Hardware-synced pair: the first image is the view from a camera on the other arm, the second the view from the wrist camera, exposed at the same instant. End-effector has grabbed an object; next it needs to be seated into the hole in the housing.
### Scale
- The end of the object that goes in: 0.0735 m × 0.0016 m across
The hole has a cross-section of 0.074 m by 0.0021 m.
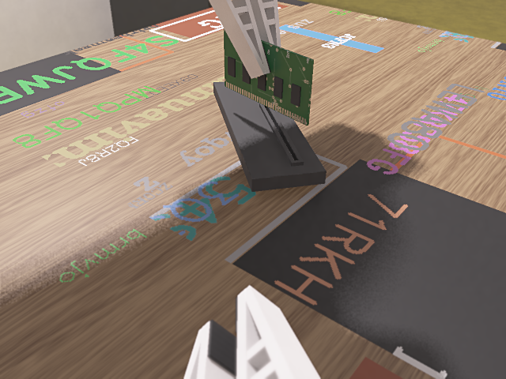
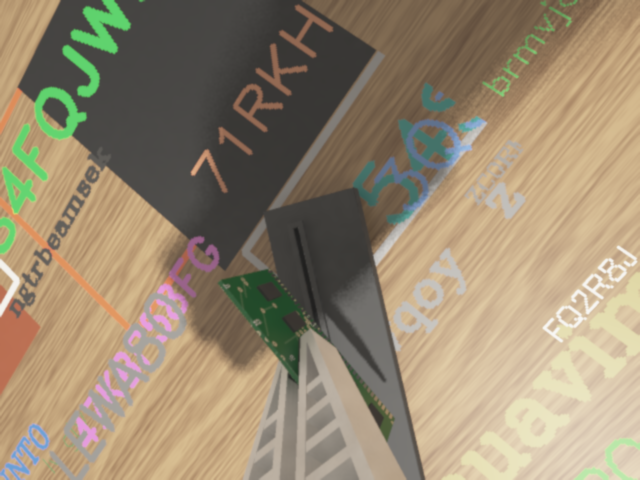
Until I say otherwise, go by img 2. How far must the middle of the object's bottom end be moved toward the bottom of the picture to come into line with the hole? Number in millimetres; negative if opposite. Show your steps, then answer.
Leading end at [328, 341], hole at [315, 314]
Gap along the axis ≈ 13.0 mm
Pushed straight in, it lands at [337, 333]
Its miss has a component of 17.7 px toward the bottom of the picture
Scale that way ≈ 2.39 px/mm
Offset = 17.7 / 2.39 = 7.4 mm
Final answer: -7.4
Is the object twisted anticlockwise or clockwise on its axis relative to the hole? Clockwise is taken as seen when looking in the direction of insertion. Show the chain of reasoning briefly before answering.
Across its leading end, its midline runs from [271, 272] to [390, 416]
Matched to the hole, that would run from [308, 252] to [349, 432]
So it's rolled about 29° anticlockwise
Final answer: anticlockwise
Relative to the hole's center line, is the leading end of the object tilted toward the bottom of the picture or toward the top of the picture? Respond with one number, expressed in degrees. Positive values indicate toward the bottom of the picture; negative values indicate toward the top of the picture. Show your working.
Leading end at [328, 341]
30 mm back along its center line: [302, 365]
If it were straight, that would be at [302, 365]
The difference has a component of 0.2 px toward the top of the picture
At about 3.09 px/mm, that's 0.2 / 3.09 = 0.1 mm
Its tail end leans asin(0.1 / 30) = 0° that way
Final answer: 0
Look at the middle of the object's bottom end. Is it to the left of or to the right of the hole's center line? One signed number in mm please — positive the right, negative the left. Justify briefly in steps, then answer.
Leading end at [328, 341], hole at [315, 314]
Gap along the axis ≈ 13.0 mm
Pushed straight in, it lands at [337, 333]
Its miss has a component of 22.8 px to the right
Scale that way ≈ 2.31 px/mm
Offset = 22.8 / 2.31 = 9.9 mm
Final answer: 9.9
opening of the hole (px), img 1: [279, 129]
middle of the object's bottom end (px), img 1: [263, 104]
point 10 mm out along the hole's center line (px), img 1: [280, 114]
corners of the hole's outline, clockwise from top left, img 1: [264, 105], [267, 104], [297, 158], [294, 159]
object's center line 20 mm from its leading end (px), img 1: [264, 73]
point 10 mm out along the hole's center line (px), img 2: [307, 319]
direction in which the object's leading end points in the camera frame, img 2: [0.30, -0.03, 0.95]
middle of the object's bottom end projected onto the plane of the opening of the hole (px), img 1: [263, 123]
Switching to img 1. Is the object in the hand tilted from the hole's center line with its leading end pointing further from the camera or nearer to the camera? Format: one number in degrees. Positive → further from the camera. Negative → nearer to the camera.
0
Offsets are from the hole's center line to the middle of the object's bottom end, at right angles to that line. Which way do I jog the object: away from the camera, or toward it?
toward
